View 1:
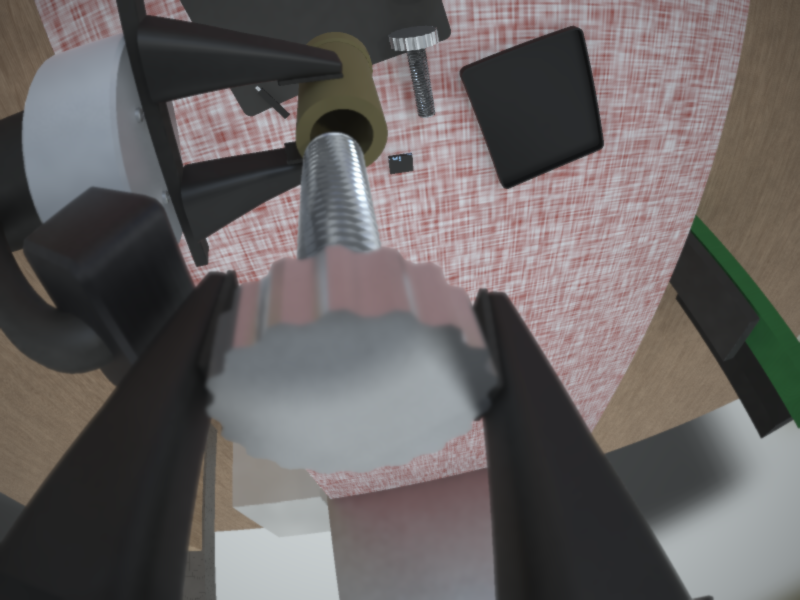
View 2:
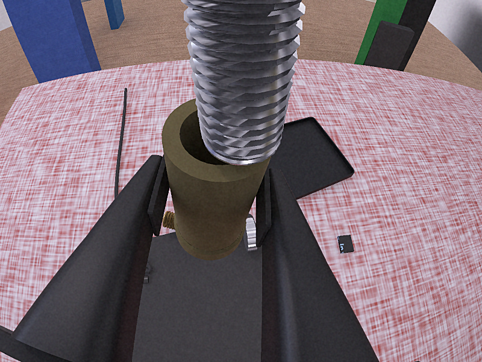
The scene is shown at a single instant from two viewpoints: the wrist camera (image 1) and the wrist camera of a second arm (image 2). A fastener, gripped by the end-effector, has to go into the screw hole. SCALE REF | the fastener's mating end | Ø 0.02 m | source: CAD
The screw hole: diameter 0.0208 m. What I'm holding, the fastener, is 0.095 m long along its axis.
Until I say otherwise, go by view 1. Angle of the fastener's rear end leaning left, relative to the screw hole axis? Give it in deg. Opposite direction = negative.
0
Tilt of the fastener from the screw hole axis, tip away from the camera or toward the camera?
Away
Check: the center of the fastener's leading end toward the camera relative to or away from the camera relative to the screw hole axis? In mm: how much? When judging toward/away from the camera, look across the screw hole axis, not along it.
5.5 mm away
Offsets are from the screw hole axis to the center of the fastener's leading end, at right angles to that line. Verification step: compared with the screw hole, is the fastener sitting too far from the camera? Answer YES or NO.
YES
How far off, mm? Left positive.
3.5 mm
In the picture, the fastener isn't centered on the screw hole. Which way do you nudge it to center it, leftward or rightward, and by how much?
Rightward, 3.5 mm
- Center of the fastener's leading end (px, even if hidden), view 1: [333, 158]
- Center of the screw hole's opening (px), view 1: [341, 136]
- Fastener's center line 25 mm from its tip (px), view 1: [335, 195]
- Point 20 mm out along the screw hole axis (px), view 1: [345, 169]
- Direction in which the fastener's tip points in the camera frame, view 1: [-0.14, -0.69, 0.71]
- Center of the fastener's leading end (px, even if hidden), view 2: [241, 134]
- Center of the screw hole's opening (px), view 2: [218, 132]
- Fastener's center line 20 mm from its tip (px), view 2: [243, 67]
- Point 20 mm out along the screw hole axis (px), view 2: [226, 71]
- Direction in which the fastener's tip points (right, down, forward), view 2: [0.01, 0.51, 0.86]
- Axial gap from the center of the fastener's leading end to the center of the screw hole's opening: 4.1 mm
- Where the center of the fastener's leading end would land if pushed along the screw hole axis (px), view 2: [239, 144]
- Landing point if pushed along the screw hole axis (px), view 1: [332, 152]
